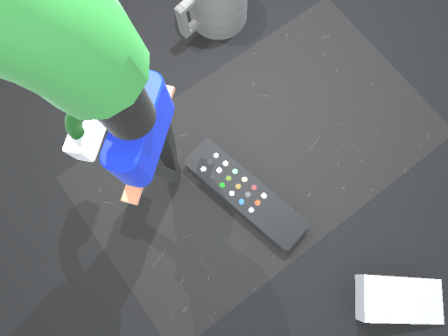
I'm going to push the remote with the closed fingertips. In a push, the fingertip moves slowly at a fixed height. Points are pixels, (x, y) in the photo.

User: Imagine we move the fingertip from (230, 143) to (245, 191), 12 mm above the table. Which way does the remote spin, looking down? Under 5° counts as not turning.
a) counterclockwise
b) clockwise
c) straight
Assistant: a
